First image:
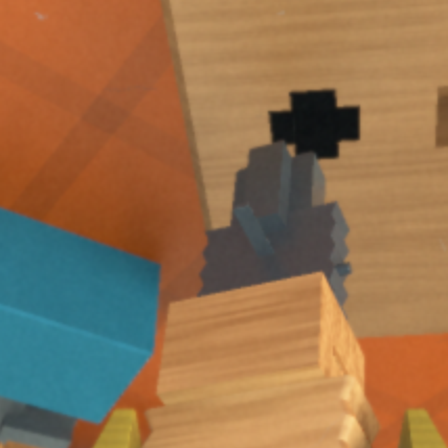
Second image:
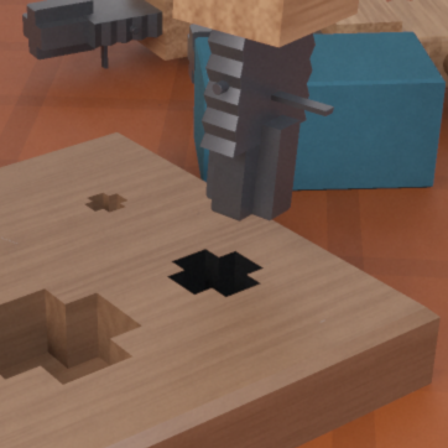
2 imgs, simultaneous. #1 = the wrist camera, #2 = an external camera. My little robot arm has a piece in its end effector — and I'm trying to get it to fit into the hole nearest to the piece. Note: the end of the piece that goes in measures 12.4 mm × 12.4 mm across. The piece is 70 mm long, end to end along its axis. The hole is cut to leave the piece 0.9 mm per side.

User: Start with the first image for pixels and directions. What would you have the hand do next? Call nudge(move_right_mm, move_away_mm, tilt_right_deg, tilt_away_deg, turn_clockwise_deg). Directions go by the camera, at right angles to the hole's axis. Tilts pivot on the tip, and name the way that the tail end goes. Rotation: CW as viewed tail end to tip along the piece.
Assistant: nudge(5.3, 0.7, 3, 1, 16)
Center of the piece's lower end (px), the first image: (281, 172)
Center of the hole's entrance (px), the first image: (314, 126)
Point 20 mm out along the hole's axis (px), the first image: (318, 218)
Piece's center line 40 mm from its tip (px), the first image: (264, 389)
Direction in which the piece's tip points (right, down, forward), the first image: [0.06, -0.81, 0.58]
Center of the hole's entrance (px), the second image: (215, 272)
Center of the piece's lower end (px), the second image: (247, 204)
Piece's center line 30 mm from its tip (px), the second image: (265, 18)
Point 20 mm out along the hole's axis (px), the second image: (218, 158)
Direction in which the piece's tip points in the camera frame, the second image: [-0.02, 0.87, 0.50]
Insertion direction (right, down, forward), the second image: [0.03, 0.85, 0.52]
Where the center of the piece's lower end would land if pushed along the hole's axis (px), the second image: (245, 265)
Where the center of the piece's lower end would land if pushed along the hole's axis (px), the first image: (280, 123)

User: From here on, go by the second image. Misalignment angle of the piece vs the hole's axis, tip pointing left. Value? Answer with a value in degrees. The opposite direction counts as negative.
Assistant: 2.9

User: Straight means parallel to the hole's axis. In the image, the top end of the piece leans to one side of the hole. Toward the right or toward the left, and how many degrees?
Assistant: Toward the right, 2.9°
